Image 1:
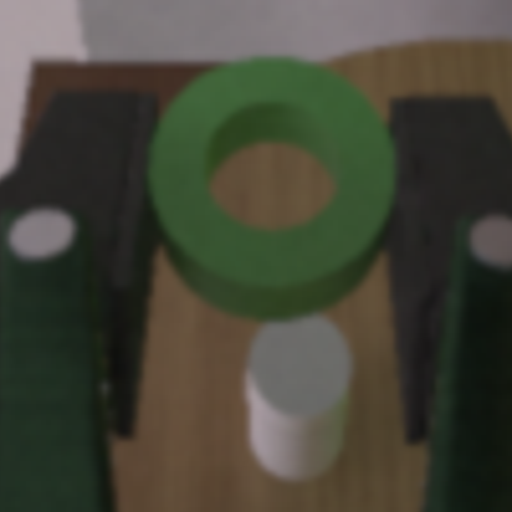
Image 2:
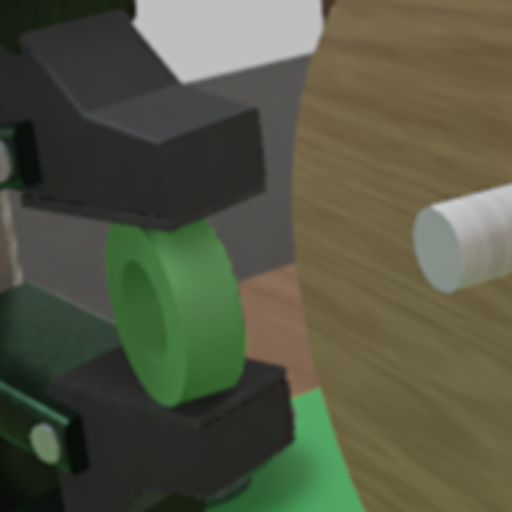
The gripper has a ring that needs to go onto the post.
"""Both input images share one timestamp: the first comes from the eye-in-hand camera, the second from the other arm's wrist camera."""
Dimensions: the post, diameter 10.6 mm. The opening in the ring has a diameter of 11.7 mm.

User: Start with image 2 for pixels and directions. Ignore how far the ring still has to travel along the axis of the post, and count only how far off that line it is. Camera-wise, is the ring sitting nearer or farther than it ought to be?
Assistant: nearer
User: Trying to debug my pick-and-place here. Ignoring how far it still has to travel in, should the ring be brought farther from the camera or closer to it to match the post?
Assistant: Farther
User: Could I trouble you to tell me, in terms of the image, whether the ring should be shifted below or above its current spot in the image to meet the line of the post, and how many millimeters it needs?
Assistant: Below, 2 mm
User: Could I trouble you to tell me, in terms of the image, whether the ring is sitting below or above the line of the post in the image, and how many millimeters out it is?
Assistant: Above, 2 mm
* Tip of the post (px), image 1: x=299, y=362
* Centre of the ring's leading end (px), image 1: x=272, y=203
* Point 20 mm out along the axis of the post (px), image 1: x=303, y=276
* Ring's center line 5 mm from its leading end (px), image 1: x=272, y=174
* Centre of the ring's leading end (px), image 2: x=203, y=295
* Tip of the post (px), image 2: x=437, y=250
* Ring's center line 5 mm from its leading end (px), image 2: x=161, y=307
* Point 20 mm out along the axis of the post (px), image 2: x=293, y=291
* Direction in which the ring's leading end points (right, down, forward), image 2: [0.85, -0.24, 0.47]
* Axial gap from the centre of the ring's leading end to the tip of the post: 32 mm
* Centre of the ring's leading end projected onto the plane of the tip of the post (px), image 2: x=441, y=228
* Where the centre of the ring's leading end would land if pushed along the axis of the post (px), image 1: x=270, y=350
